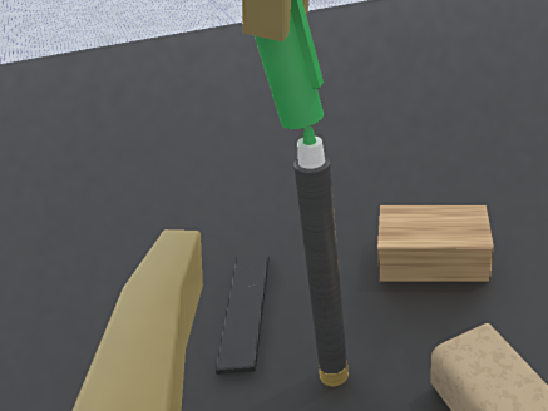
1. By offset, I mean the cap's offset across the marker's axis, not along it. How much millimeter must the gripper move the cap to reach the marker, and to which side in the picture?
1.4 mm to the right
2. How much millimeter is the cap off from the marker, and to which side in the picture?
1.4 mm to the left
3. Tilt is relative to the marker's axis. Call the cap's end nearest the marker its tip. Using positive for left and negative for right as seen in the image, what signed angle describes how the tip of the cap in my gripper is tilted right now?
-9°
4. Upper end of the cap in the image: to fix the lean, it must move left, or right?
right
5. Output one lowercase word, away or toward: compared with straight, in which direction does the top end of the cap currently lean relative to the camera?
away
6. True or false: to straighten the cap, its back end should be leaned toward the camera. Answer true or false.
true
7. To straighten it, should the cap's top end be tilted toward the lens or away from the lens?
Toward the lens, 4 degrees.
